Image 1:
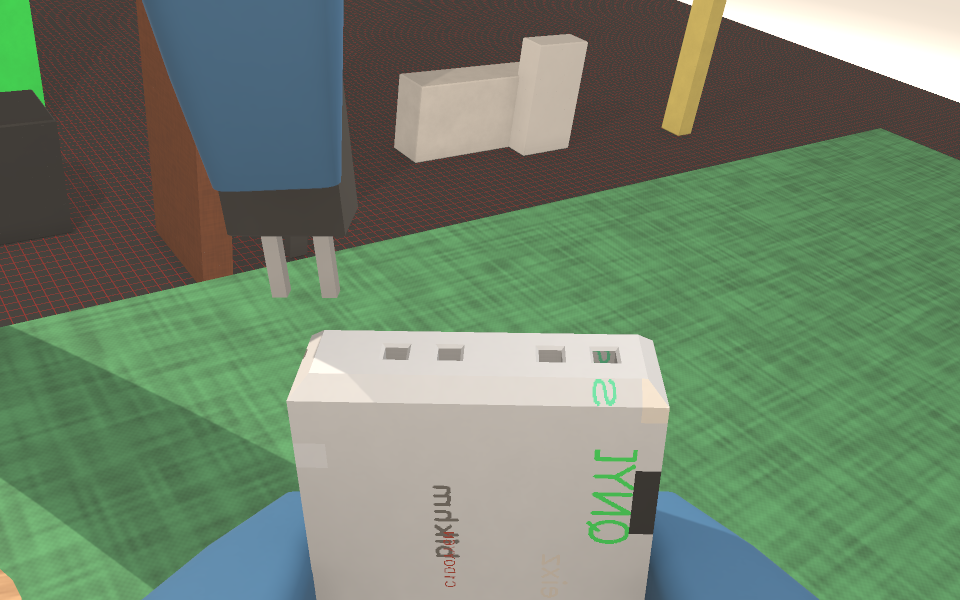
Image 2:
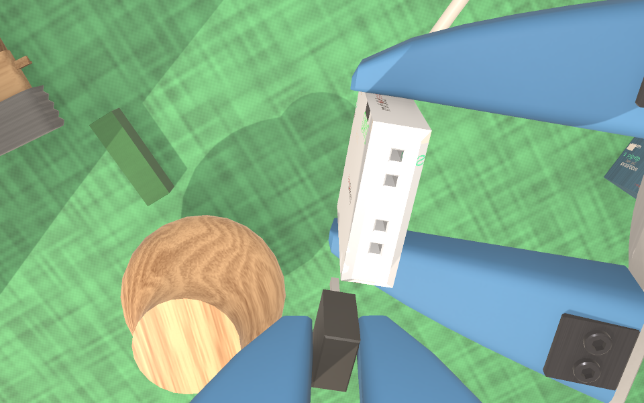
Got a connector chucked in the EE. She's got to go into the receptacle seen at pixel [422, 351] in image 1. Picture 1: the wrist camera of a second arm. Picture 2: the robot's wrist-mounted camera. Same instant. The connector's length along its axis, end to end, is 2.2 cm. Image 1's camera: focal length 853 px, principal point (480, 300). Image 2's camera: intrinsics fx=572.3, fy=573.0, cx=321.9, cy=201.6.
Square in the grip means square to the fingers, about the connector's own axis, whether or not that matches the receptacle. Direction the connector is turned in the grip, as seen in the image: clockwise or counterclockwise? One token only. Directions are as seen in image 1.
clockwise

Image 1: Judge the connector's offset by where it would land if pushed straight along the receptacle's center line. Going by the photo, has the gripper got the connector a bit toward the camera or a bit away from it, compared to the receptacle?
A bit away from the camera, 9.6 mm.

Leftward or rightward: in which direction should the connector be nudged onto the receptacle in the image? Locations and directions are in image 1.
Rightward

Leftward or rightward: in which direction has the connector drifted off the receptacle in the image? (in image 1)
Leftward

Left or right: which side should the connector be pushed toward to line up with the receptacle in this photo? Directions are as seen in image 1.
right

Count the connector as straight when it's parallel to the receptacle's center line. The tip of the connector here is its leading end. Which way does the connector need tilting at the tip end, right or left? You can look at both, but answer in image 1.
Left

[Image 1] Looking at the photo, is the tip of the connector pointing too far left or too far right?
It's pointing too far right.
